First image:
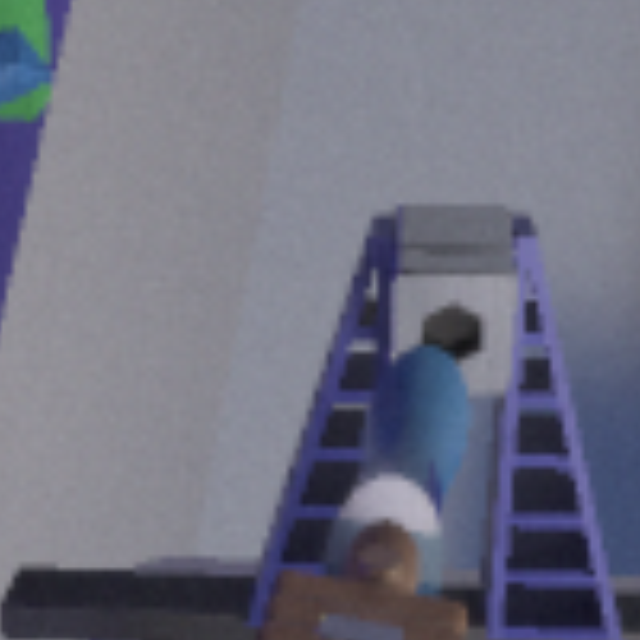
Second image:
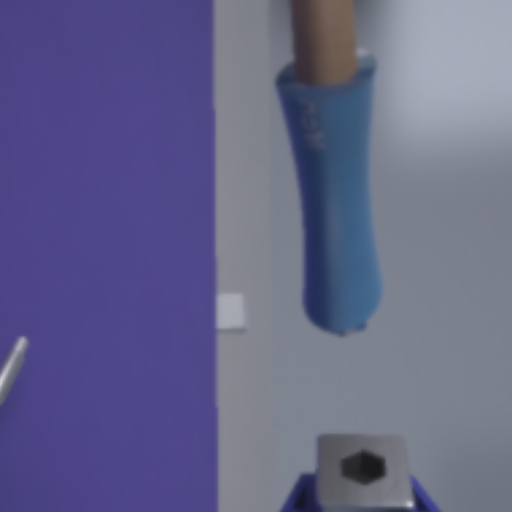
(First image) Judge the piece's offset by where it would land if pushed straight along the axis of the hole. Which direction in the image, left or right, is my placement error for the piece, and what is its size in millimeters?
Left, 3.7 mm
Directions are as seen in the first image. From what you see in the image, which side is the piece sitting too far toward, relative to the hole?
The left
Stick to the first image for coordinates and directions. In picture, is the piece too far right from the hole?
No
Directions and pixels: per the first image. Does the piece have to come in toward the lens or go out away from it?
out
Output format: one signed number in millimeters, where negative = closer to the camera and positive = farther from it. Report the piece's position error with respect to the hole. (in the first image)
-3.4
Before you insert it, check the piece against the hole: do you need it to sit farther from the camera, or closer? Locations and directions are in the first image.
Farther
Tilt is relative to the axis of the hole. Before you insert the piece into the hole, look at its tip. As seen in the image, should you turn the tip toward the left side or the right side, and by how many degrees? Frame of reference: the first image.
The left side, 6 degrees
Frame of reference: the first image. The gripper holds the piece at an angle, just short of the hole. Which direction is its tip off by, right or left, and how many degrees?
Right, 6 degrees
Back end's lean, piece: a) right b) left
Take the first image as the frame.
b
